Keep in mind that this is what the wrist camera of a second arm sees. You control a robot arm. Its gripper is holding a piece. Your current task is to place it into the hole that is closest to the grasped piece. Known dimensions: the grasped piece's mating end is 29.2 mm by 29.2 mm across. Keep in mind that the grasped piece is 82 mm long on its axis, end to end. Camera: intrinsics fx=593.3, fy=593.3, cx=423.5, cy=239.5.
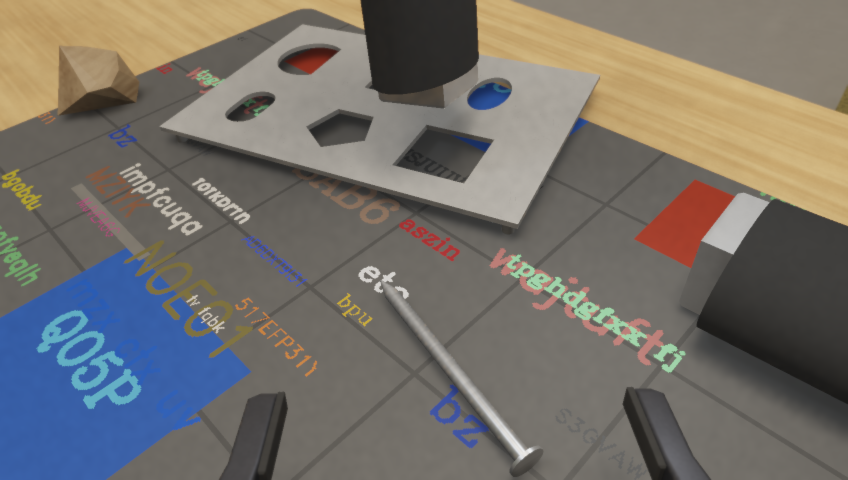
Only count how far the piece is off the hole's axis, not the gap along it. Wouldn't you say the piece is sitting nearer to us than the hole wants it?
No

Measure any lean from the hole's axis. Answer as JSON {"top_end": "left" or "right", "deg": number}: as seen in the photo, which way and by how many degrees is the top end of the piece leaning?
{"top_end": "left", "deg": 2}

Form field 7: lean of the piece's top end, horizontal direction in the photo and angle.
Left, 2°

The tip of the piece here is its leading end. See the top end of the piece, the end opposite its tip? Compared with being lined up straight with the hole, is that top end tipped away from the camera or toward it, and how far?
Away from the camera, 11 degrees.

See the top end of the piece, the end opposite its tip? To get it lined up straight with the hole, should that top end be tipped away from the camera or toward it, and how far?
Toward the camera, 11 degrees.

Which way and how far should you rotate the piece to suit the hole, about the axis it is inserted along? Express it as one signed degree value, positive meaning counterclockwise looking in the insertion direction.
+2°

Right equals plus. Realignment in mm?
4.7 mm
